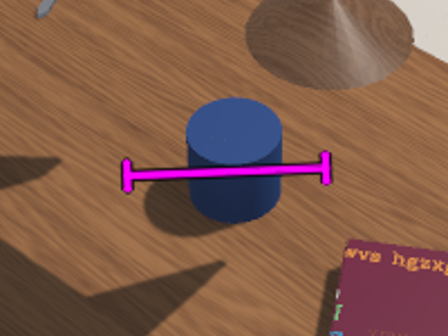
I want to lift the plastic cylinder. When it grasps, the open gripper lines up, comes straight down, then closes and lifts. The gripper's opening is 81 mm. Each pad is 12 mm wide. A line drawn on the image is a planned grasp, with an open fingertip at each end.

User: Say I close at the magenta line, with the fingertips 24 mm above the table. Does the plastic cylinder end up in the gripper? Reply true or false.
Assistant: true
